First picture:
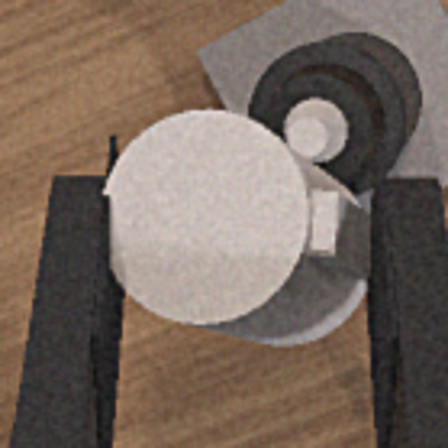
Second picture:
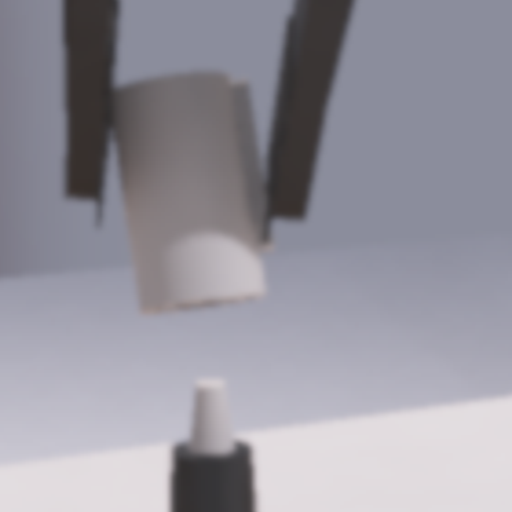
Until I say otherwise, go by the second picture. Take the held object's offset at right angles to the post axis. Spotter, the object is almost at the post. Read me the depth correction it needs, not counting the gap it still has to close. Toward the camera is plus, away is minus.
-11 mm

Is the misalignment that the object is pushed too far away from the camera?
No

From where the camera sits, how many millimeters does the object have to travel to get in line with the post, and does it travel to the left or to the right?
1 mm, to the right

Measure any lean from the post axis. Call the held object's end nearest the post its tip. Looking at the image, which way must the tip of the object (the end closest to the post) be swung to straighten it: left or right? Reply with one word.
left

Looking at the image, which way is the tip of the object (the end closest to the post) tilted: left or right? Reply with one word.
right

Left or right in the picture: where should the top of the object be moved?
Right

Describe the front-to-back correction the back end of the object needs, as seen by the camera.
Leaning toward the camera

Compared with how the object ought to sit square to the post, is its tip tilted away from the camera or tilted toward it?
Toward it
